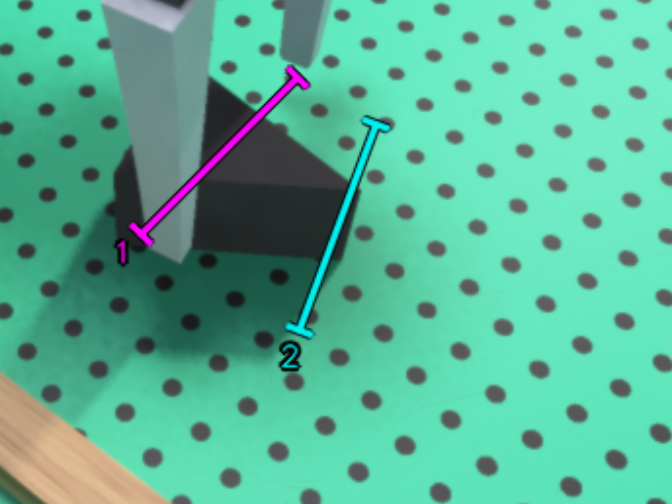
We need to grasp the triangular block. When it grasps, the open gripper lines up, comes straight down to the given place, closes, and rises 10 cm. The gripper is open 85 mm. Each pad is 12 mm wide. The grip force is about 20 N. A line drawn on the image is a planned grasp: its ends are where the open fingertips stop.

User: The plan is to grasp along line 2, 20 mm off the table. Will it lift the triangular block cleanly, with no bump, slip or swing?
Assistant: Yes.
